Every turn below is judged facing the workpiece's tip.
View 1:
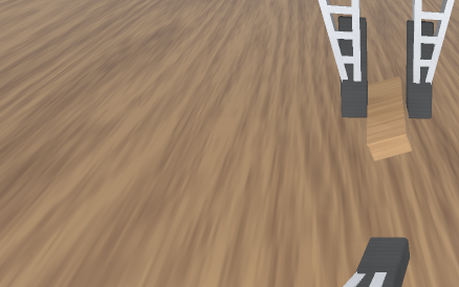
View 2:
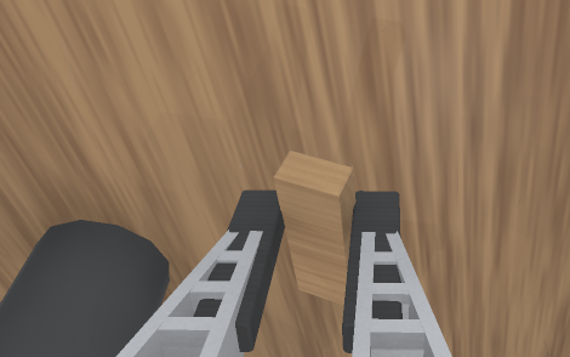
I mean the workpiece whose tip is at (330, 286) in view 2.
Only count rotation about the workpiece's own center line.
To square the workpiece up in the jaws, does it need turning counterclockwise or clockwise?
clockwise
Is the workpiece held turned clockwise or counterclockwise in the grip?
counterclockwise
